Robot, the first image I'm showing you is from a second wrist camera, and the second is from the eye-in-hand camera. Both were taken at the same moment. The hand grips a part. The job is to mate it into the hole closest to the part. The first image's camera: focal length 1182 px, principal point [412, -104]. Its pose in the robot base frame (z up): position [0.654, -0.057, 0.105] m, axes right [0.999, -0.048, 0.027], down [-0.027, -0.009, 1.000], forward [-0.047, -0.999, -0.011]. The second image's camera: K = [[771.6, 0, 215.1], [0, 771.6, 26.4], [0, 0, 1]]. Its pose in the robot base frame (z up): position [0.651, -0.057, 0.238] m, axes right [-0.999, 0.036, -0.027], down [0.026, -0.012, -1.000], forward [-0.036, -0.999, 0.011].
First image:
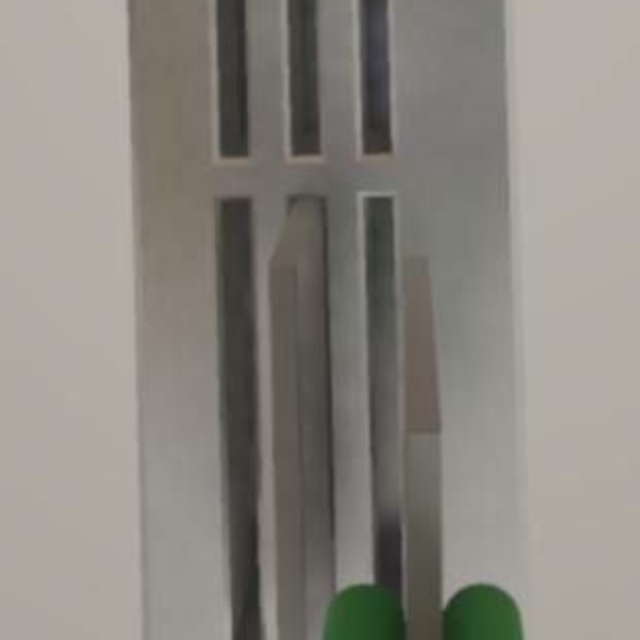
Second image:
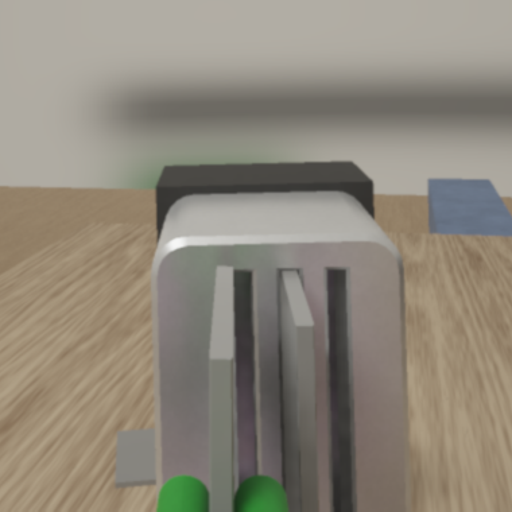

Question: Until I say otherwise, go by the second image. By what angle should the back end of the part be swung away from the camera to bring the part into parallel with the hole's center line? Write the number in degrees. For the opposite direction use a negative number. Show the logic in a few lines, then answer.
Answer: If it were straight, the part would be seen about 27° from end-on
It's seen about 25° from end-on
Its back end leans 27 - 25 = 2° nearer to the camera, so its leading end points further from the camera
Answer: +2

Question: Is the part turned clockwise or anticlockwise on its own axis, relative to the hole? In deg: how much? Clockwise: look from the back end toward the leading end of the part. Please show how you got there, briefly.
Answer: Across its leading end, its midline runs from [217, 422] to [234, 422]
Matched to the hole, that would run from [217, 423] to [234, 422]
So it's rolled about 1° clockwise
Answer: 1 degree clockwise

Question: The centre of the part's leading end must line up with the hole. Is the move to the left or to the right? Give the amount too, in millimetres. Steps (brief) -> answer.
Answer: Leading end at [225, 422], hole at [246, 421]
Gap along the axis ≈ 8.5 mm
Pushed straight in, it lands at [225, 399]
Its miss has a component of 20.5 px to the left
Scale that way ≈ 5.42 px/mm
Offset = 20.5 / 5.42 = 3.8 mm
Answer: 3.8 mm right

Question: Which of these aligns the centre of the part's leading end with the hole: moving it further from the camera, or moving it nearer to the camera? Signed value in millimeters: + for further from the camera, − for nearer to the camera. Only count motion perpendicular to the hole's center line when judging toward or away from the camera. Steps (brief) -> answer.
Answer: The second image: leading end at [225, 422], hole at [246, 421]
The first image: leading end at [416, 491], hole at [384, 424]
Let g be the gap along the axis, d the offset away from the second image's camera, and s the offset to the right in the second image
s ≈ -3.8 mm
In the second image it looks 0.1 mm out along the axis: 0.45 g + 0.89 d + 0.02 s = 0.1
In the first image it looks 6.7 mm out along the axis: 0.4 g - 0.91 d + 0.1 s = 6.7
Solving: g = 8.4 mm, d = -4.1 mm
Answer: +4.1
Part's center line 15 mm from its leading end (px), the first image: [418, 569]
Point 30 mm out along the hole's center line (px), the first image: [374, 561]
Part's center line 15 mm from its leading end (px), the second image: [224, 468]
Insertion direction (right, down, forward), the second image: [0.01, 0.01, 1.00]
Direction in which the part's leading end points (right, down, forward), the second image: [0.02, 0.04, 1.00]
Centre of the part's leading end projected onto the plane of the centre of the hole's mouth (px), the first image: [416, 456]
